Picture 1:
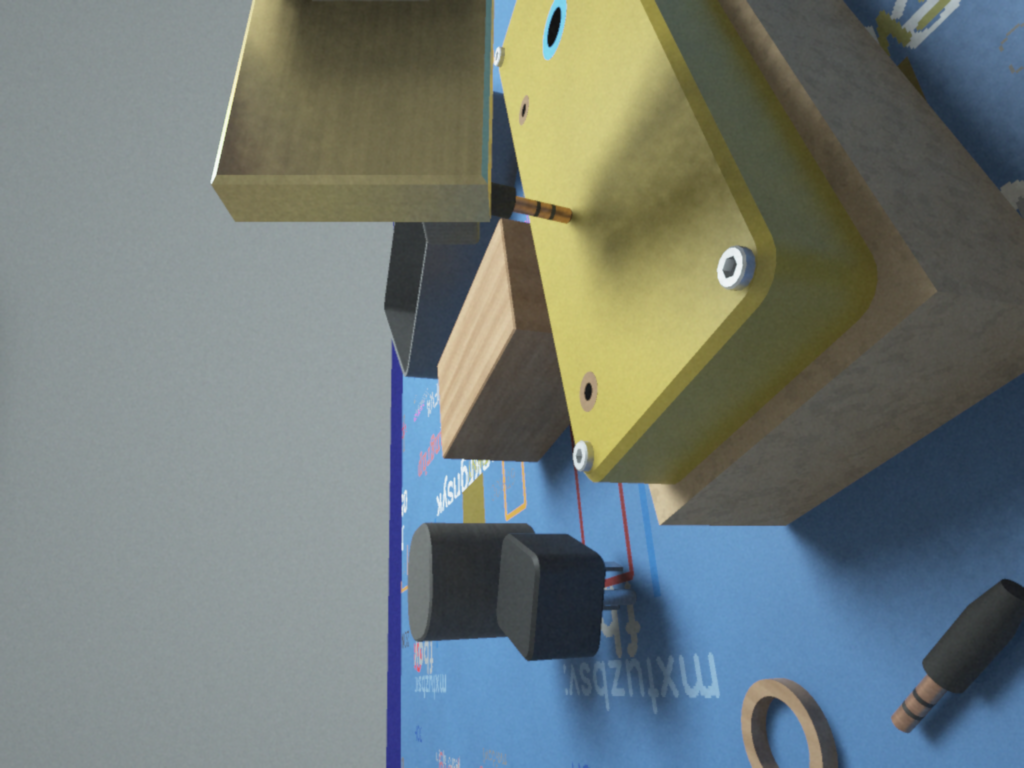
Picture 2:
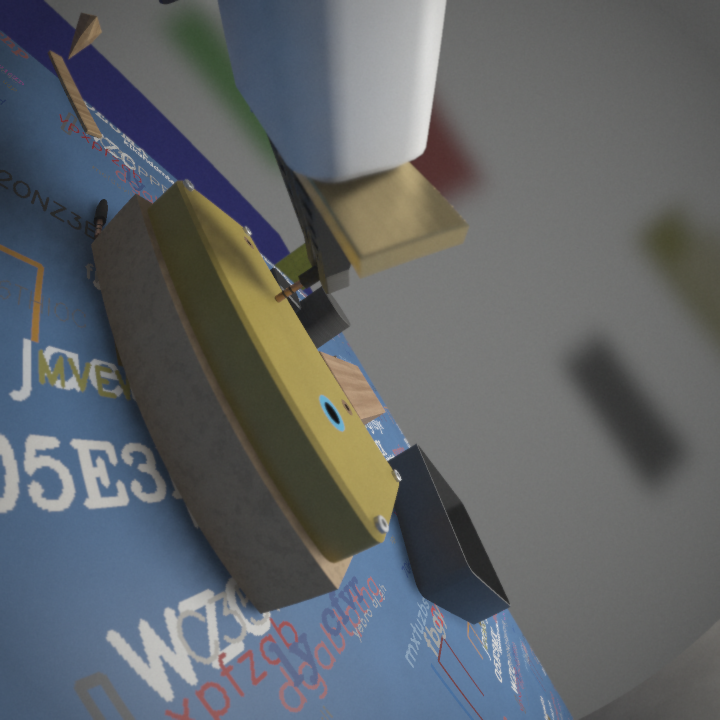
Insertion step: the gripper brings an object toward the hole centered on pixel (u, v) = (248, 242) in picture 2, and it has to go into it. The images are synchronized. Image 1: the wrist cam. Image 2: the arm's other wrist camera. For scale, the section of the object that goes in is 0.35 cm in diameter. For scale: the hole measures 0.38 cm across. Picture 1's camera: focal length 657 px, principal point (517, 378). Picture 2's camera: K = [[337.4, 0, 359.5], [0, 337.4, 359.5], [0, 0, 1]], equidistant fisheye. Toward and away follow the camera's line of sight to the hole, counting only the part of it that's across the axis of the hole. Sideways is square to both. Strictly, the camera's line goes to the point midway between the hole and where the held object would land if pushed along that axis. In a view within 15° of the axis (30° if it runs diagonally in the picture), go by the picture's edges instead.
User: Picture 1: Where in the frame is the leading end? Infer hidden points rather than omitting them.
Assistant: (570, 216)
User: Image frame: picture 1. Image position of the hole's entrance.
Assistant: (588, 391)
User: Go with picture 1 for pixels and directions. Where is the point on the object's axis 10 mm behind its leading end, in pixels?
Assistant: (528, 207)
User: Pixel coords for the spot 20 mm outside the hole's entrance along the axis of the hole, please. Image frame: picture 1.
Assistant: (493, 384)
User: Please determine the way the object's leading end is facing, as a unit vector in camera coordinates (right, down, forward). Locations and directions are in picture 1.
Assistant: [0.94, 0.13, 0.31]
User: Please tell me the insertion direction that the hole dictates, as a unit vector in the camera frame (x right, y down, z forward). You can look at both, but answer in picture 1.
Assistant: [0.94, 0.08, 0.33]
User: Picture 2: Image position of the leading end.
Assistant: (276, 299)
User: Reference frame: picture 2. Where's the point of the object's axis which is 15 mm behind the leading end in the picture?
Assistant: (304, 281)
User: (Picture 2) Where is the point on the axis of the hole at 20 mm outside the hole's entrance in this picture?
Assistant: (280, 219)
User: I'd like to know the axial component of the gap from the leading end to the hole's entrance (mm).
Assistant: 0 mm
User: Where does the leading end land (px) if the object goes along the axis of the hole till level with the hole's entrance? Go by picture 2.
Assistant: (275, 300)
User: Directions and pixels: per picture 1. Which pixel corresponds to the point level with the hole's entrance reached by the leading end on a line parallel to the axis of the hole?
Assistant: (571, 216)
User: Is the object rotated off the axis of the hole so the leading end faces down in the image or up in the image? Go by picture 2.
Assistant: Up
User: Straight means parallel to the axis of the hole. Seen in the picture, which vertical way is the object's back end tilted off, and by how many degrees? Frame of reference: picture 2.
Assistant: Down, 2°
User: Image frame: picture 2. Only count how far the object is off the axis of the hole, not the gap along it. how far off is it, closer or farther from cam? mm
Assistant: closer, 29 mm
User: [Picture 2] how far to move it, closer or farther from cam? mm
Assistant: farther, 29 mm
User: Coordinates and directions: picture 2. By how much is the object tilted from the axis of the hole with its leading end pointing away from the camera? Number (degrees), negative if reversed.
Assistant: 2
